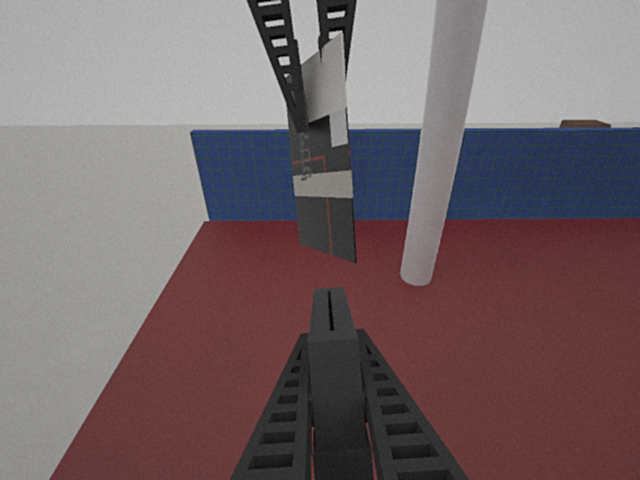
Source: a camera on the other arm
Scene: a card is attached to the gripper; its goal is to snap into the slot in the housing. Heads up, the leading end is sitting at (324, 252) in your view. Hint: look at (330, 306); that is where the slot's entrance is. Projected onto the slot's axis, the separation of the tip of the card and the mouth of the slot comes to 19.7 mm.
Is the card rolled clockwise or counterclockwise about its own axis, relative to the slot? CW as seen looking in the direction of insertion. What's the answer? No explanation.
Counterclockwise
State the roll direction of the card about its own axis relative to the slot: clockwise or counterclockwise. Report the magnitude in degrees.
29° counterclockwise
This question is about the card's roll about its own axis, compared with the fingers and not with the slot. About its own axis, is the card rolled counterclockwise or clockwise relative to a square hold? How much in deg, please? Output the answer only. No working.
28° counterclockwise
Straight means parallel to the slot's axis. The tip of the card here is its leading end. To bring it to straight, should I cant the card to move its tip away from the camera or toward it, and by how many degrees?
Tip toward the camera, 7°
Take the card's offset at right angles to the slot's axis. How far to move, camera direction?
24.6 mm toward the camera.
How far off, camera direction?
24.6 mm too far from the camera.
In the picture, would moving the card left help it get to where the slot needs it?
No
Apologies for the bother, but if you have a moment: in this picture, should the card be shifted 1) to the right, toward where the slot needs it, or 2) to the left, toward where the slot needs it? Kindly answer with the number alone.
1
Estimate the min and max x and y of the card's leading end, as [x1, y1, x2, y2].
[300, 244, 355, 263]
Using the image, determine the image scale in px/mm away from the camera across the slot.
0.7
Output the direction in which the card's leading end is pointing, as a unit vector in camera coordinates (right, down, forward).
[0.08, 0.98, 0.20]
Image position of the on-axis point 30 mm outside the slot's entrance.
(324, 234)
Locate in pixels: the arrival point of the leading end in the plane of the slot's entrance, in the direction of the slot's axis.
(327, 292)
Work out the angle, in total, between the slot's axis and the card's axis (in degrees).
7
